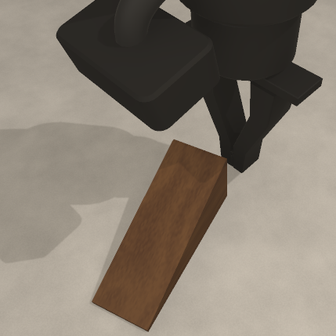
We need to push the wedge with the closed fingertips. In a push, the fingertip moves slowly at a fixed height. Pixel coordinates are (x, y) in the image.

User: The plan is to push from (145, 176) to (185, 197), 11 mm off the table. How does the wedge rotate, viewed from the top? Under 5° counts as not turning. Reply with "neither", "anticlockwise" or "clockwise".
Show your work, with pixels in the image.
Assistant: In the image, it goes mostly right.
The center of mass is at (175, 215).
The push's line passes above the center of mass.
Pushing right, above the center of mass, turns it clockwise.
Answer: clockwise
